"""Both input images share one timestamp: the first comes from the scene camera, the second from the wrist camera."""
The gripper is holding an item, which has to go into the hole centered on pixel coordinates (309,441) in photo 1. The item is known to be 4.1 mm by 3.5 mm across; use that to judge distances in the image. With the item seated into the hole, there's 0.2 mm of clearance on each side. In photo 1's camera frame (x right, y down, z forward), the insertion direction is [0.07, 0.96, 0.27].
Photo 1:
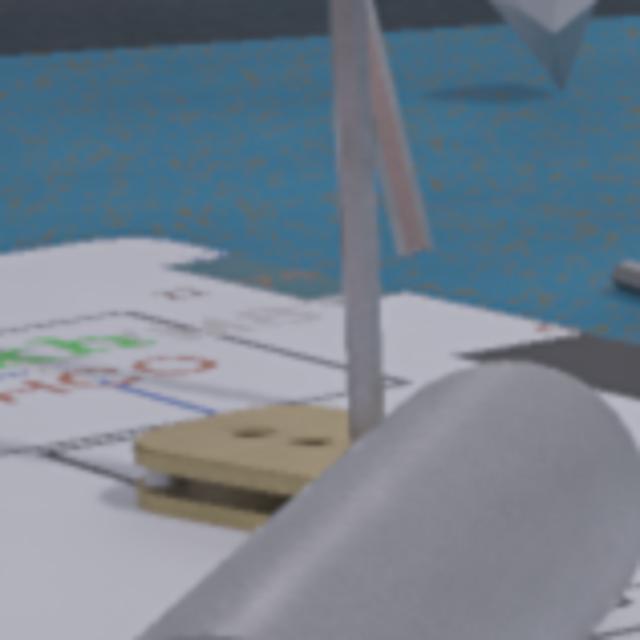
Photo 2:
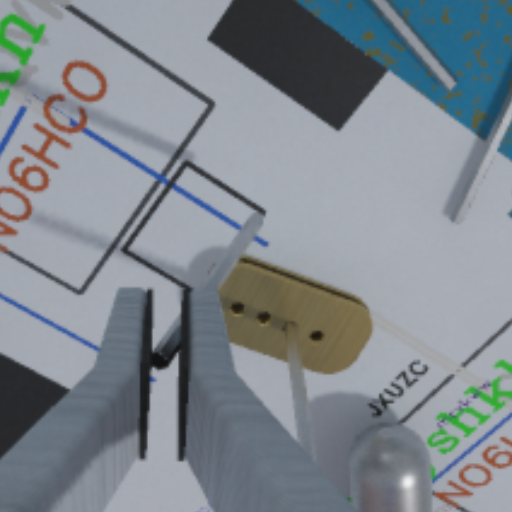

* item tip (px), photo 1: (415, 252)
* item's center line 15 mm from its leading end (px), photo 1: (384, 125)
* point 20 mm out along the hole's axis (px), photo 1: (300, 258)
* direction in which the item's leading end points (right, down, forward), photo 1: [0.24, 0.97, 0.04]
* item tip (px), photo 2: (257, 218)
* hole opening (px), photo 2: (264, 318)
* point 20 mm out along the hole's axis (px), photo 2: (267, 355)
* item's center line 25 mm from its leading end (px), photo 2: (235, 251)
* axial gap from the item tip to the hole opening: 13.4 mm
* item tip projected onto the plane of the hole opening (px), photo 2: (255, 197)
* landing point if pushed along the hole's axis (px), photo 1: (420, 367)

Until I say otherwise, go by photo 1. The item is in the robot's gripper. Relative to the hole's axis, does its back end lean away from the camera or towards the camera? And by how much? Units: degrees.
12 degrees away

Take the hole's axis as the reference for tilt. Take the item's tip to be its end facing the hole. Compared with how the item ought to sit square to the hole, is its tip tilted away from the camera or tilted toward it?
Toward it

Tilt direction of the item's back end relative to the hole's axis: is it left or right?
left

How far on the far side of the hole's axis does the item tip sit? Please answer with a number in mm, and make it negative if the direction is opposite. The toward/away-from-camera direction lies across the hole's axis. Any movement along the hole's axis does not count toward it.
38.9

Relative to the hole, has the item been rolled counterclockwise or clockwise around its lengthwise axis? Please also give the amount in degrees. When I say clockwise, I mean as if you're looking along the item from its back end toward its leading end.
Can't tell exactly from this view: somewhere between 10 degrees clockwise and 40 degrees counterclockwise. A closer look or another angle would help.
